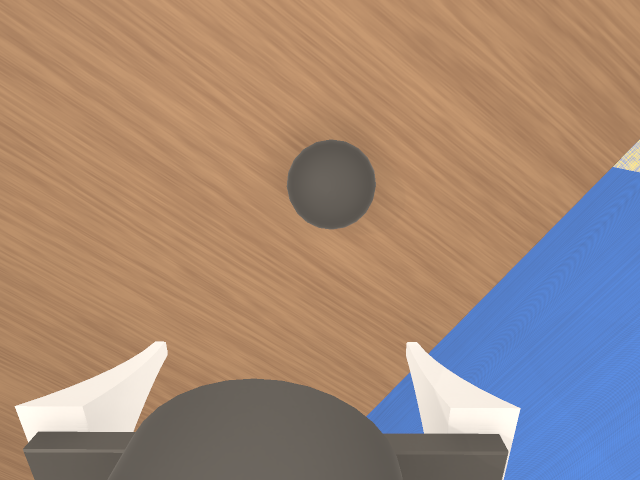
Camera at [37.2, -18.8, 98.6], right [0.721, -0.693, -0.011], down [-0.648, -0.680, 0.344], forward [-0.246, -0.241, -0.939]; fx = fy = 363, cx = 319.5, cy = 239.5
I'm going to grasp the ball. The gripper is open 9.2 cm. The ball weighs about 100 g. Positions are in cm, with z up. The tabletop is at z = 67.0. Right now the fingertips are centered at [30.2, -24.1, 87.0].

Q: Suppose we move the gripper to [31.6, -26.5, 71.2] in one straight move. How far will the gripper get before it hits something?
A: All the way

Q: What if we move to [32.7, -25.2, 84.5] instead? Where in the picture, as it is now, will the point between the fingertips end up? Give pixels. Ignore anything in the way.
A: [350, 295]

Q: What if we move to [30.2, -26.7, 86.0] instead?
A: [331, 369]
